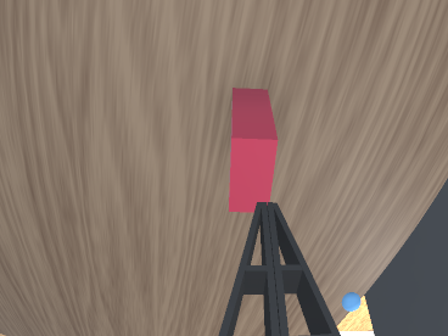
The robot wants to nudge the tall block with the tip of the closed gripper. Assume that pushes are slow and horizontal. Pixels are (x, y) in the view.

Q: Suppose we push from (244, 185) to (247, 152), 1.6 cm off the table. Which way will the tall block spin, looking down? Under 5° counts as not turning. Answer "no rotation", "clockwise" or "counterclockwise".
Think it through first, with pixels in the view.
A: In the view, it goes mostly up.
The center of mass is at (249, 146). Projected to the push's height, it's at (248, 130).
The push's line passes through the center of mass.
Pushing up, through the center of mass, slides it with almost no turn.
Answer: no rotation
